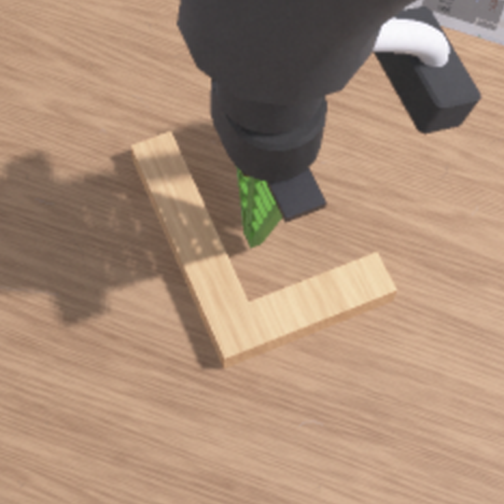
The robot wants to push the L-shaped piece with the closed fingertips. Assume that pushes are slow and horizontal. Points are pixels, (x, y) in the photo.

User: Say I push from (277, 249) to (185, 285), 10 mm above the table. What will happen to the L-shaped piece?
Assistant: It slides along with almost no turn.
